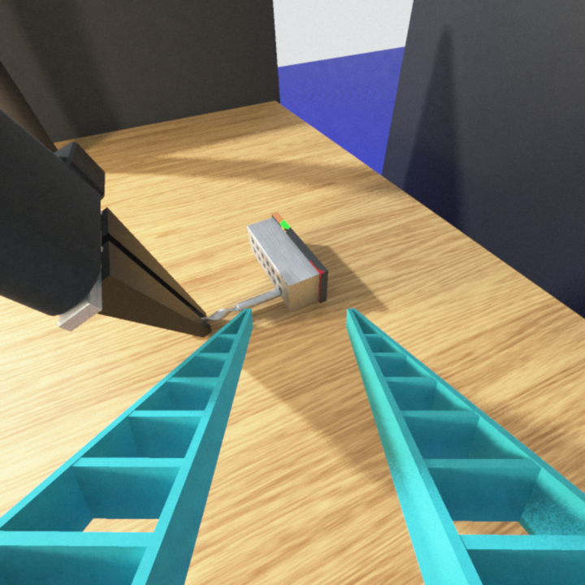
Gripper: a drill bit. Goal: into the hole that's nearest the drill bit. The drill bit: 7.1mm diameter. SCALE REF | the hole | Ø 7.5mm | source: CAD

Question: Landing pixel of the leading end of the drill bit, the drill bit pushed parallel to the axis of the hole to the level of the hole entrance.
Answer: [280, 291]

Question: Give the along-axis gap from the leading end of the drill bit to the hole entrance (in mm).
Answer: 0 mm

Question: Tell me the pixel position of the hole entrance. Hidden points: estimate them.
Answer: [279, 289]

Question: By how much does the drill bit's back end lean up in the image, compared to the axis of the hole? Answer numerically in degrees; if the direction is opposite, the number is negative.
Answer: 1

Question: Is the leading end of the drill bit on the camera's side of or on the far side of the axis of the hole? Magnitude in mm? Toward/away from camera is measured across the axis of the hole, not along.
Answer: Hard to tell from this view: probably between 1 mm to the camera's side and 13 mm to the far side. I'd look again from closer, or from another side.

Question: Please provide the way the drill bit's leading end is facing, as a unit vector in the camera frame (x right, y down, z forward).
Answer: [0.91, -0.35, 0.24]

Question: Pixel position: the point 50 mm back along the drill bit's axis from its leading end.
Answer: [219, 314]

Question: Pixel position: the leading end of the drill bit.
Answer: [280, 291]

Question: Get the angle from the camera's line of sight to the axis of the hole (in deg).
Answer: 77 deg
